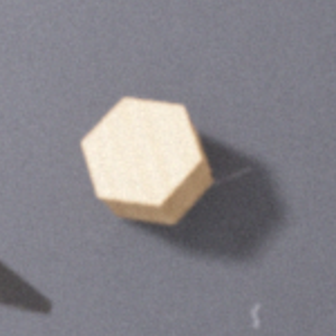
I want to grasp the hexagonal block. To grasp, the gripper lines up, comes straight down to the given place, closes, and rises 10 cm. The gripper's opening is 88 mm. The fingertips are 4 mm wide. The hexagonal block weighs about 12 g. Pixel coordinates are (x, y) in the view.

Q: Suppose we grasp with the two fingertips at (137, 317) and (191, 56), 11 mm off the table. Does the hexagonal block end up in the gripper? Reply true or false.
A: true
